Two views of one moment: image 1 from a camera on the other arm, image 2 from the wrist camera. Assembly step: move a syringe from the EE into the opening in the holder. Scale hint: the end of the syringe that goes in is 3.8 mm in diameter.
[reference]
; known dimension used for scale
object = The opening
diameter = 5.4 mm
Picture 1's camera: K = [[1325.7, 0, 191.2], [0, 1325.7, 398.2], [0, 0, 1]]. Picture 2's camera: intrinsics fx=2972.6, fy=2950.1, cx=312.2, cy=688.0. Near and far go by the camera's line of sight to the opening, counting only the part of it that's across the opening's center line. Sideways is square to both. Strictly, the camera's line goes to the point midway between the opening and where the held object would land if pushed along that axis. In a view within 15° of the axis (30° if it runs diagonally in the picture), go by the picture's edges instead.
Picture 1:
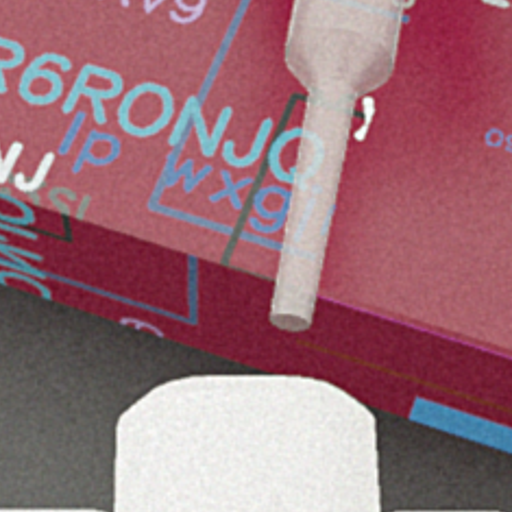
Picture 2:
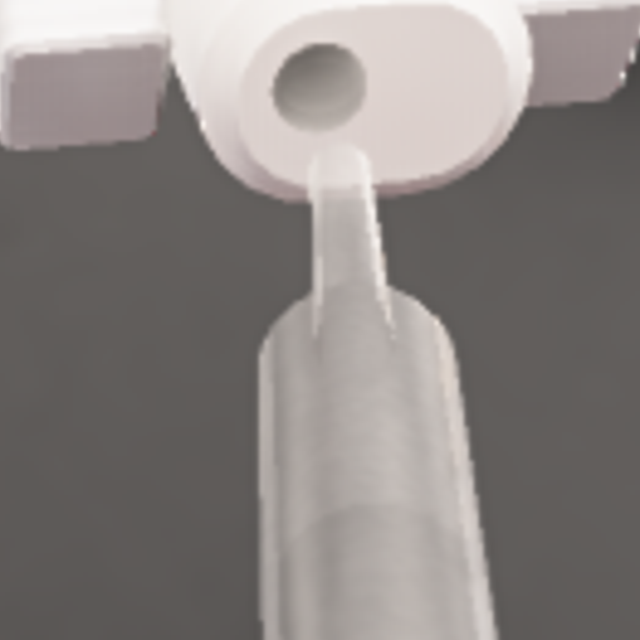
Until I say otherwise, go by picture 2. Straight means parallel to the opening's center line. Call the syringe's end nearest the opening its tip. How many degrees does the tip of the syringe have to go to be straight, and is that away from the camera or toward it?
8°, toward the camera
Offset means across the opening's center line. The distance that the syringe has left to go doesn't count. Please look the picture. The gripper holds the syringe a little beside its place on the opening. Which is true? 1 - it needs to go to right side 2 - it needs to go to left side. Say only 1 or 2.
1
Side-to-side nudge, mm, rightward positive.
1.0 mm
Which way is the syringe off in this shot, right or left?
It's off to the left.
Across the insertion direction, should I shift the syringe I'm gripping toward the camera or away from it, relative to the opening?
I should shift it toward the camera.
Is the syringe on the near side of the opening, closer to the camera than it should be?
No
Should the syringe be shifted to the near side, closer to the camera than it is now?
Yes
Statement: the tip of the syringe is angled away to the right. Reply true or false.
true
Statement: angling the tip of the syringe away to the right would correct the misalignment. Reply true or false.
false
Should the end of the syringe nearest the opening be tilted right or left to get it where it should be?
left
